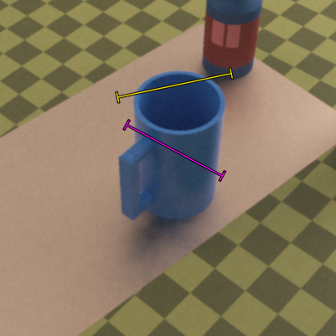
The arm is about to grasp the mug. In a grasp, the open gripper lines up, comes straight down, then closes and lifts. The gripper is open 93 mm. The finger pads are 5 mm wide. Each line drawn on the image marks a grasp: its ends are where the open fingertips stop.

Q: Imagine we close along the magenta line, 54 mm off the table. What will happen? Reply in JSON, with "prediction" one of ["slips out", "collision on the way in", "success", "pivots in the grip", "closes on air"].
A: {"prediction": "success"}
